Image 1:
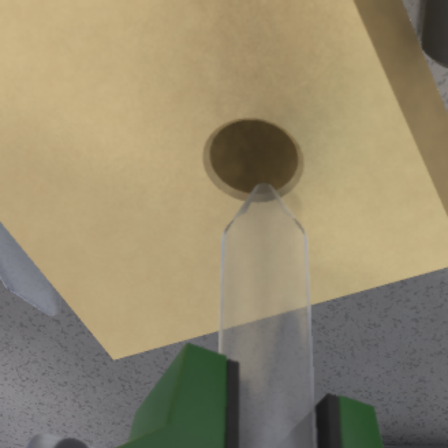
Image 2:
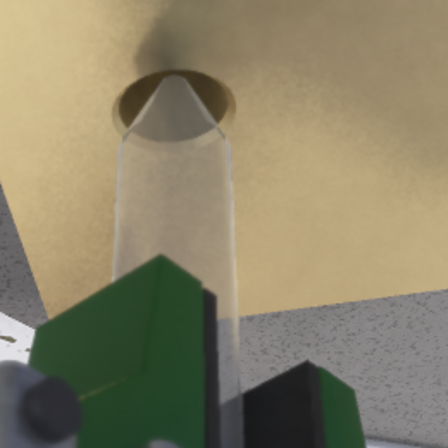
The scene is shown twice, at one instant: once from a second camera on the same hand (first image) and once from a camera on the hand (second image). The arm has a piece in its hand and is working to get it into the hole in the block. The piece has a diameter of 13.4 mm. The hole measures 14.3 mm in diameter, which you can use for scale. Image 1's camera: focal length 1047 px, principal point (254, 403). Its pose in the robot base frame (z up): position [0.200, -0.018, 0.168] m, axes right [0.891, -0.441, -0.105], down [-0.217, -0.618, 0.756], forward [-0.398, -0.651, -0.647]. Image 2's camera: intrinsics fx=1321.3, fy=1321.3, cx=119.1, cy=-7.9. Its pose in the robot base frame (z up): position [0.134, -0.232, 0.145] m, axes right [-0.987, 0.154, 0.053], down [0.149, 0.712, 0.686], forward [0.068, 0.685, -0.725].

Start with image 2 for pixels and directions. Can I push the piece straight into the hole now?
Not yet. Swing the piece's rear end 4° right and 5° to the far side, pivoting on its tip. Shift the piece 5.7 mm to the far side. Then guide it straight in.
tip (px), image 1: (263, 191)
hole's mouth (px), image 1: (253, 161)
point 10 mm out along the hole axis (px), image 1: (246, 201)
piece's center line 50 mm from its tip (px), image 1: (266, 439)
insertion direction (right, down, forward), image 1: [0.11, -0.76, 0.65]
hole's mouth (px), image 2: (174, 112)
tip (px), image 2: (174, 84)
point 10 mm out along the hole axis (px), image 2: (180, 173)
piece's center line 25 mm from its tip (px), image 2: (174, 237)
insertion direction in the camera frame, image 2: [-0.05, -0.69, 0.73]
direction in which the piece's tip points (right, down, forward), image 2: [0.03, -0.63, 0.78]
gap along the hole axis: 0.3 mm
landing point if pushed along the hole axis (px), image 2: (174, 82)
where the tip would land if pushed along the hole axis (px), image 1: (264, 189)
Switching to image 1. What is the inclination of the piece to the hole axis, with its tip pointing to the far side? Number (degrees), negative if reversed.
-2
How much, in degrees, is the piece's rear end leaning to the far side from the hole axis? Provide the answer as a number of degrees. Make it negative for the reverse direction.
2
